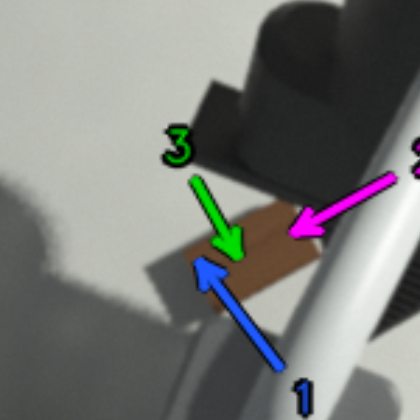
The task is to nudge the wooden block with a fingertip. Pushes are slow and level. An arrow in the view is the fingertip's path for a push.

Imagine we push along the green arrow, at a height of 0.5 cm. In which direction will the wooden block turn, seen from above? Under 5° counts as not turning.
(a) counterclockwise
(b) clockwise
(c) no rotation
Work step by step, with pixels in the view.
The push goes from [195, 180] to [237, 255].
In the view, it goes mostly down.
The center of mass is at [252, 255].
The push's line passes left of the center of mass.
Pushing down, left of the center of mass, turns it counterclockwise.
Answer: a
